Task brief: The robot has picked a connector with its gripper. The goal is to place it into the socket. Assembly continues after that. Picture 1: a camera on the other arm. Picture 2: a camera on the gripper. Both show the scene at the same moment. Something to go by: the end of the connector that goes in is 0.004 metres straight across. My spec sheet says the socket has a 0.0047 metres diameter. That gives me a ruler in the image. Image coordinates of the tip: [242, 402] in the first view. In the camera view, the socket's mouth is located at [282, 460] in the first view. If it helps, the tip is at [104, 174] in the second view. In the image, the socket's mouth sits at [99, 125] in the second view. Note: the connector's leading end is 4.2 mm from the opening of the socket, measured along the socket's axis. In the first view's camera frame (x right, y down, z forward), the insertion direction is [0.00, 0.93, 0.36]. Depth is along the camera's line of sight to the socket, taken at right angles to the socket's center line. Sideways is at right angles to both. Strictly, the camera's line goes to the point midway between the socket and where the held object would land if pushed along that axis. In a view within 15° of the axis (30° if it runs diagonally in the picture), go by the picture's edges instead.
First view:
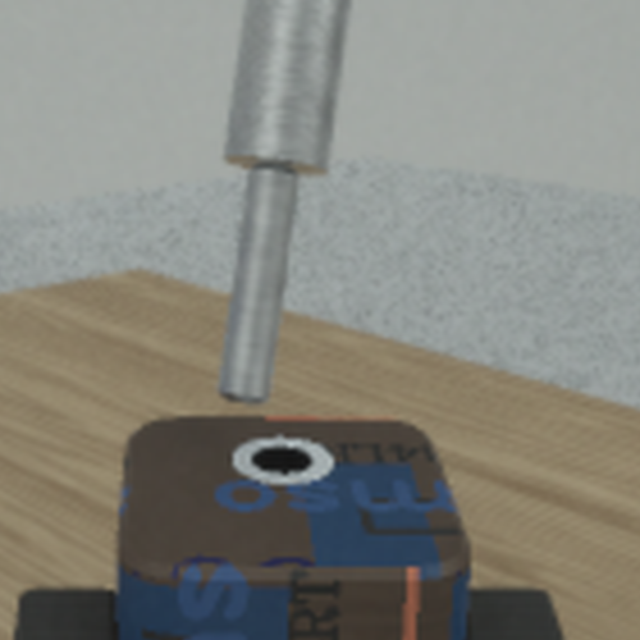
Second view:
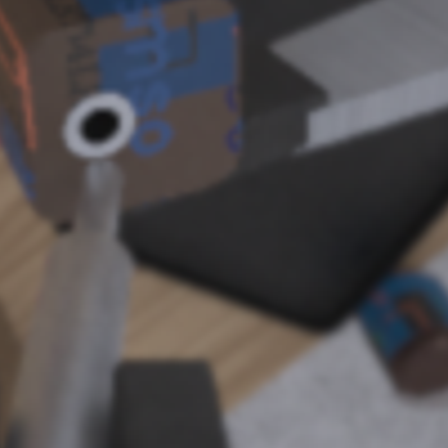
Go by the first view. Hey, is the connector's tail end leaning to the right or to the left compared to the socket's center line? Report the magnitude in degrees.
7° right

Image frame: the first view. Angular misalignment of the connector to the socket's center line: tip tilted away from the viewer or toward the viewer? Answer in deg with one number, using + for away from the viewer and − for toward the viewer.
-23

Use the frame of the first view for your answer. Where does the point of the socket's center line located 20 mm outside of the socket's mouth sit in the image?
[289, 205]

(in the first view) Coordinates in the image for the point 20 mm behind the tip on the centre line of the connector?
[279, 140]

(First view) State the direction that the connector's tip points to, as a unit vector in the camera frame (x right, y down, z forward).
[-0.14, 0.99, -0.03]

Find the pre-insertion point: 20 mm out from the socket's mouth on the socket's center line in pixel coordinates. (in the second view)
[168, 236]

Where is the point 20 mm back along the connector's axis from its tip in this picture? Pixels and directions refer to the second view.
[86, 279]

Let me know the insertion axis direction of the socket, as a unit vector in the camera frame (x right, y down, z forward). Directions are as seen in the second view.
[-0.24, -0.52, 0.82]

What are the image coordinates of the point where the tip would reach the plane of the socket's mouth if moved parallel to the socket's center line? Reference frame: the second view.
[91, 152]

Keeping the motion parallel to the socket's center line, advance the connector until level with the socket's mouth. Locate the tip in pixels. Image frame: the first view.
[241, 453]

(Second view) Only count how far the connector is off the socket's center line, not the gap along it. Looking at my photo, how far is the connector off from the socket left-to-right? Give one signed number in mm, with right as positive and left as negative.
-2 mm

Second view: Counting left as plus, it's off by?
2 mm

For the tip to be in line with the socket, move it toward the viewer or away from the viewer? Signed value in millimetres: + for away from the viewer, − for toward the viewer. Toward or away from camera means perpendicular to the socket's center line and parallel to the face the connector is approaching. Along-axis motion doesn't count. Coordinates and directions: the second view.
-2

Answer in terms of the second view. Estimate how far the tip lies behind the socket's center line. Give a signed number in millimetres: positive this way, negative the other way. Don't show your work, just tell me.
+2

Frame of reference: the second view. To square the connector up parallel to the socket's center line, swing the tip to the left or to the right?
left

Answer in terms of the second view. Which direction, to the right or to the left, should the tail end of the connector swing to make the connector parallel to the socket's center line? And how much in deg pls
18° right
